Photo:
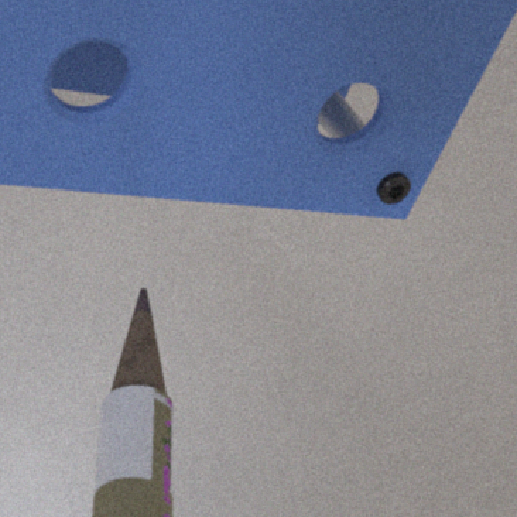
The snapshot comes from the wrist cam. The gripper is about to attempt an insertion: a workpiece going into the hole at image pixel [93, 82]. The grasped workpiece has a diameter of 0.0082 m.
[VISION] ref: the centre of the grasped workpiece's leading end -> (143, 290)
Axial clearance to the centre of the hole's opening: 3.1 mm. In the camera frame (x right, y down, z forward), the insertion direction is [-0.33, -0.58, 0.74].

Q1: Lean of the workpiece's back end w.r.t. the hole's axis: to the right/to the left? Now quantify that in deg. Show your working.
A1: Leading end at (143, 290)
20 mm back along its center line: (137, 422)
If it were straight, that would be at (194, 408)
The difference has a component of 58.4 px to the left
At about 9.11 px/mm, that's 58.4 / 9.11 = 6.4 mm
Its back end leans asin(6.4 / 20) = 19° that way, so its leading end points to the right
Final answer: 19° left

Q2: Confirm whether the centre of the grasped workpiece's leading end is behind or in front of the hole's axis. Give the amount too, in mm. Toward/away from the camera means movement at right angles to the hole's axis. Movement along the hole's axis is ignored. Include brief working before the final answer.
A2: Leading end at (143, 290), hole at (93, 82)
Gap along the axis ≈ 3.1 mm
Pushed straight in, it lands at (136, 273)
Its miss has a component of 191.4 px away from the viewer
Scale that way ≈ 6.53 px/mm
Offset = 191.4 / 6.53 = 29.3 mm
Final answer: 29.3 mm behind
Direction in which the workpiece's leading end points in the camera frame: [-0.01, -0.66, 0.75]
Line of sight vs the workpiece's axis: 47°
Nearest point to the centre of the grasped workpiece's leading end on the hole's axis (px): (100, 97)
